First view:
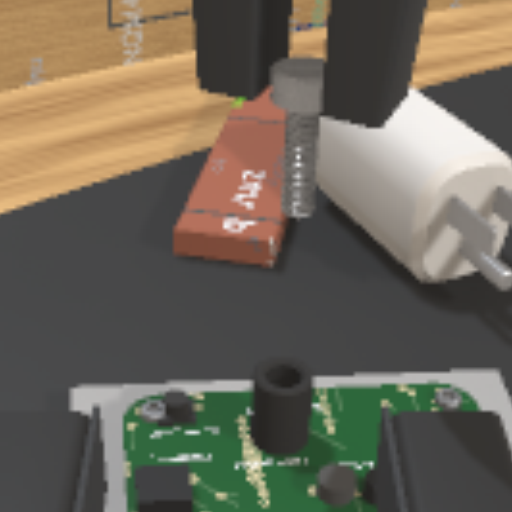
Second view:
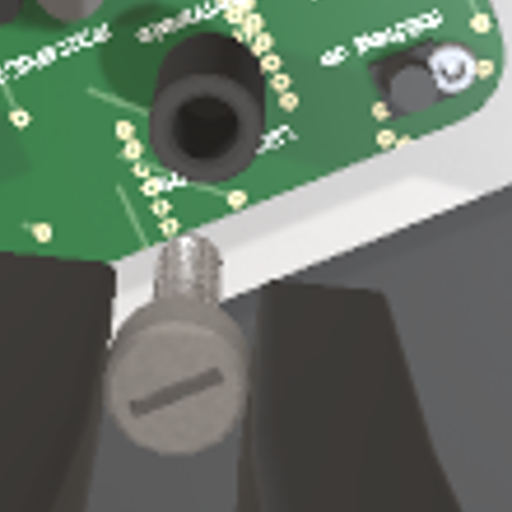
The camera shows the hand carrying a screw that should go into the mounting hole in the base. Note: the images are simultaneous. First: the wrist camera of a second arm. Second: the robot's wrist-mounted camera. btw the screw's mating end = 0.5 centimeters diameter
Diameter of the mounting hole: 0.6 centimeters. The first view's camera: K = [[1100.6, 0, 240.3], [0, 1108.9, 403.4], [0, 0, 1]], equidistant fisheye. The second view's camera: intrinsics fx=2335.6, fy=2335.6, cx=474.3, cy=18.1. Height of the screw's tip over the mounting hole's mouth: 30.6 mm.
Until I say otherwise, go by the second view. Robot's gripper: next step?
It's lined up and straight, so slide it straight in.
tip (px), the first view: (296, 210)
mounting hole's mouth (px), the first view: (284, 373)
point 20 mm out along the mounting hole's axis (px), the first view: (291, 271)
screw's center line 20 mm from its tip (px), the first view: (304, 86)
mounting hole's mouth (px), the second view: (206, 130)
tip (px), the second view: (189, 263)
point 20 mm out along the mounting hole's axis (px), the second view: (196, 209)
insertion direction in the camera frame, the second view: [-0.07, -0.27, 0.96]
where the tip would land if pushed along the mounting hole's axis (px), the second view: (205, 135)
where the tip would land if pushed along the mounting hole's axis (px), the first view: (285, 372)
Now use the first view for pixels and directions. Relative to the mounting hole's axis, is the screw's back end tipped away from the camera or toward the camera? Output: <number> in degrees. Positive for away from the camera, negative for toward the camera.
0.1
